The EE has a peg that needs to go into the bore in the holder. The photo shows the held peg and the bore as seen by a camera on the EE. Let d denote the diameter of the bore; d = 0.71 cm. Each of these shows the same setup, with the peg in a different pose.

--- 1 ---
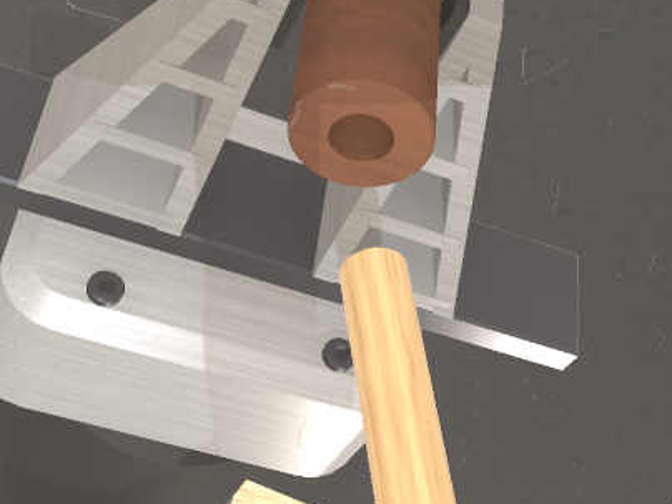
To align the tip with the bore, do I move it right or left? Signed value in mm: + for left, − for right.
2.2

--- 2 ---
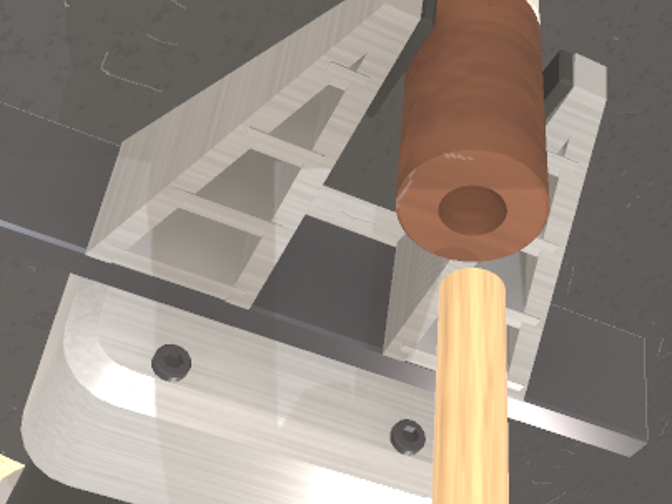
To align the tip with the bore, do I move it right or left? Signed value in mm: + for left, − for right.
0.0

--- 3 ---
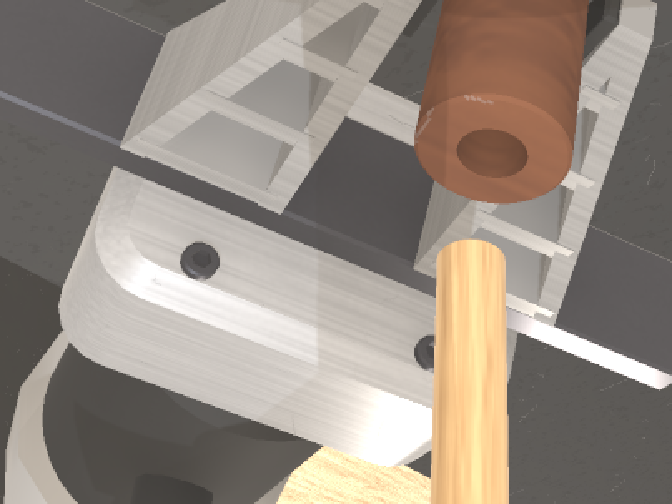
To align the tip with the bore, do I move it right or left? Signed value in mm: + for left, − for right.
-0.5

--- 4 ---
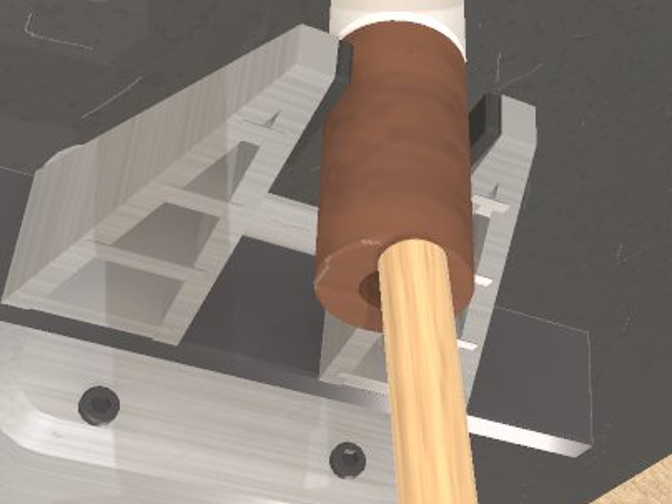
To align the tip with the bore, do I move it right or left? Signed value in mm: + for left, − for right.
1.6

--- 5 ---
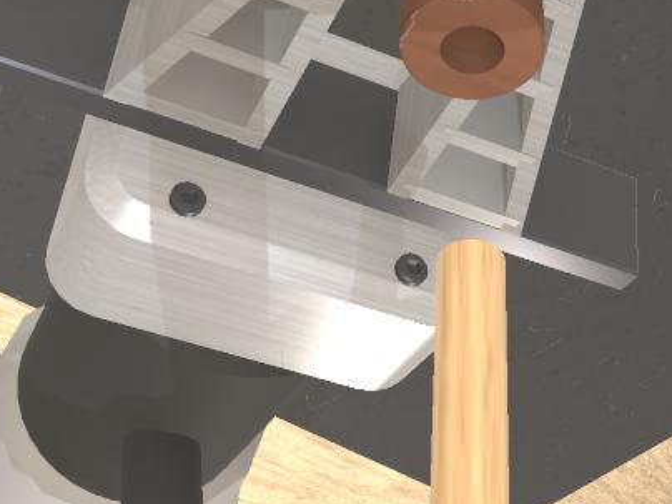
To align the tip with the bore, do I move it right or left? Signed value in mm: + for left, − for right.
0.0

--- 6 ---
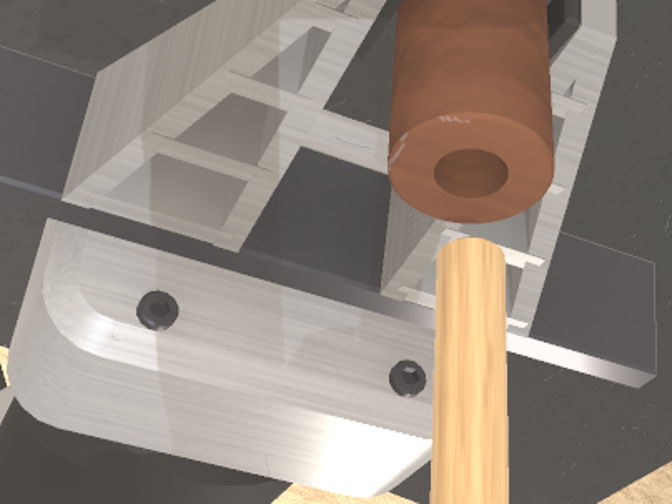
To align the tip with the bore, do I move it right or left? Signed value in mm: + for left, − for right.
0.0
